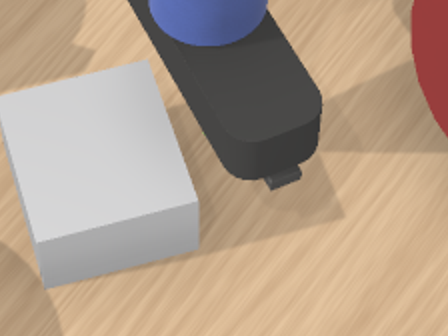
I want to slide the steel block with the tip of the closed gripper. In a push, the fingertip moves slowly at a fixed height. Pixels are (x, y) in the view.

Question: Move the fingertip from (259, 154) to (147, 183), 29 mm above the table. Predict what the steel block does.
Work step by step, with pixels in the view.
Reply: In the view, it goes mostly left.
The center of mass is at (96, 173). Projected to the push's height, it's at (95, 159).
The push's line passes below the center of mass.
Pushing left, below the center of mass, turns it clockwise.
Answer: It slides, and turns clockwise by about 10° (seen from above).
